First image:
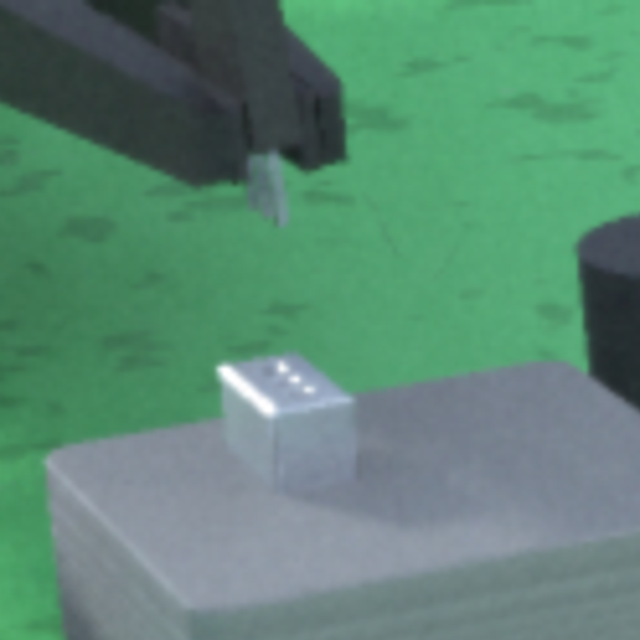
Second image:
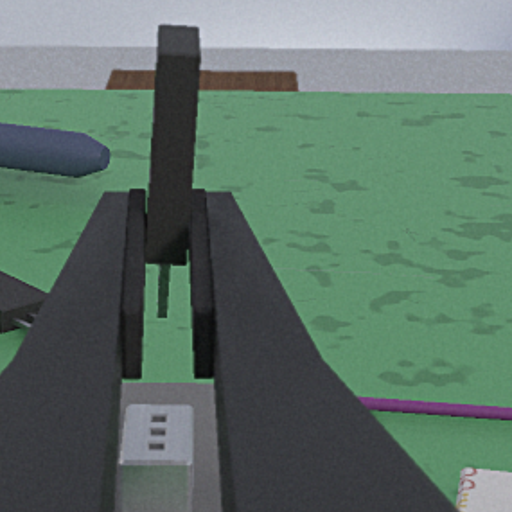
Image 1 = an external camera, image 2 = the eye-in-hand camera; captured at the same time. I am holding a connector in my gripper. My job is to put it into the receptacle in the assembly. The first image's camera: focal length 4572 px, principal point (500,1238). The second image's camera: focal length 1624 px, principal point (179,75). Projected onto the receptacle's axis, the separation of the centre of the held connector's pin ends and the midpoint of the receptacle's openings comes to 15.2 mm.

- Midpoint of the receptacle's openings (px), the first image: (285,380)
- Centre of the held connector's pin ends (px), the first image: (268,216)
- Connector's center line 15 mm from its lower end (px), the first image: (241,46)
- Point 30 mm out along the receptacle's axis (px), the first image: (258,46)
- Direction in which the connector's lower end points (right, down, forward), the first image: [0.13, 0.88, 0.46]
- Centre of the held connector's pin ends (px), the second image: (162,302)
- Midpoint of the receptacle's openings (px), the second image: (157,431)
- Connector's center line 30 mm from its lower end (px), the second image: (178,41)
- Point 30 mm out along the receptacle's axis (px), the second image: (156,176)
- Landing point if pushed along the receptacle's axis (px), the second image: (162,429)
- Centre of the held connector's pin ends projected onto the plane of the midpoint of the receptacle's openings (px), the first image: (281,383)

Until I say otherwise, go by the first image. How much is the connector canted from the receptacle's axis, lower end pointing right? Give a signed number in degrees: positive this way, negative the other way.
+4

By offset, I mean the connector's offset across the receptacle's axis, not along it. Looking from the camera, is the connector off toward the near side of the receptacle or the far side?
Near side

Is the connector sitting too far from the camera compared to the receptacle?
No

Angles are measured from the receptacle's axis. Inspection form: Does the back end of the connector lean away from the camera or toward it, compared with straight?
The back end leans 2° away from the camera.

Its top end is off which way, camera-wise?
Away from the camera.
